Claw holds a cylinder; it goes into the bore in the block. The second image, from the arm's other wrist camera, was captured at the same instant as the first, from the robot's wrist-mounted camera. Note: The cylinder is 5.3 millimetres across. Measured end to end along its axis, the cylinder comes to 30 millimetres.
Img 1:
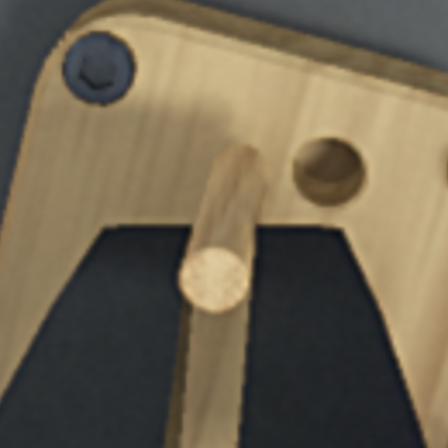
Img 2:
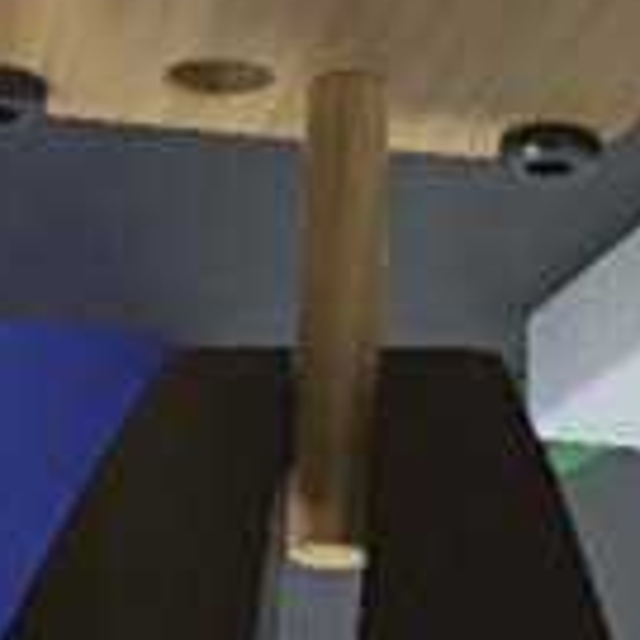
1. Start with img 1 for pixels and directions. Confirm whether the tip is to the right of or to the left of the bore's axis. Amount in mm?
left, 8 mm
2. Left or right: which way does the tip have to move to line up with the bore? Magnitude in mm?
right, 8 mm
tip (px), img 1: (241, 170)
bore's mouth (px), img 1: (328, 173)
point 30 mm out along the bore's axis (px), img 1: (317, 283)
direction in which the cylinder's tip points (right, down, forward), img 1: [0.03, -0.26, 0.96]
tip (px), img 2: (347, 85)
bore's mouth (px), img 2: (220, 81)
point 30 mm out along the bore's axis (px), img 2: (198, 546)
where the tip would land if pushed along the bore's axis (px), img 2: (347, 83)
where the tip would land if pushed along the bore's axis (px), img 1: (241, 170)
